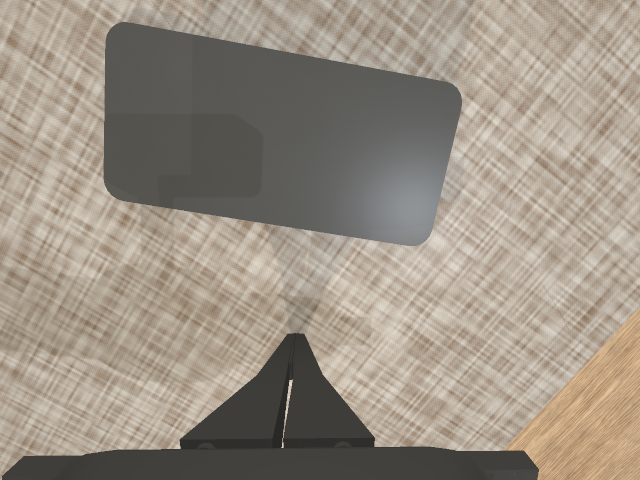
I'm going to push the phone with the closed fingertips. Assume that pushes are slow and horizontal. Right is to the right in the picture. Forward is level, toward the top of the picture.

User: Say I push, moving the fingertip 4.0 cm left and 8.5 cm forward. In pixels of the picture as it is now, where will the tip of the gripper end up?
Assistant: (206, 175)

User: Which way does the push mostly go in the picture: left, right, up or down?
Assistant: up

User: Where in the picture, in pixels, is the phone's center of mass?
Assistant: (281, 145)

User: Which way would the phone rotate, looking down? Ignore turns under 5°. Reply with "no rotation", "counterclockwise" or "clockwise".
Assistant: clockwise

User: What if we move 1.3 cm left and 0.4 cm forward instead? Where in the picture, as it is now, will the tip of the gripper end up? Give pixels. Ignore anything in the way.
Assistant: (271, 333)

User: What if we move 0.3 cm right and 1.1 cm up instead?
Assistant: (301, 352)
